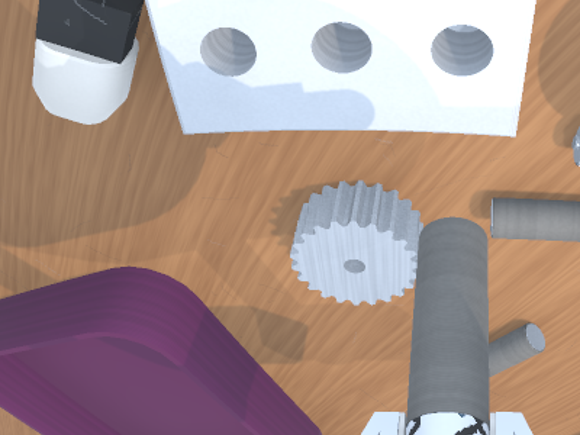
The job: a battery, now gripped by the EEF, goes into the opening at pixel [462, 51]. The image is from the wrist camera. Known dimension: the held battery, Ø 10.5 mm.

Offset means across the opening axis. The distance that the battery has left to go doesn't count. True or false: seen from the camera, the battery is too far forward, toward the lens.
False
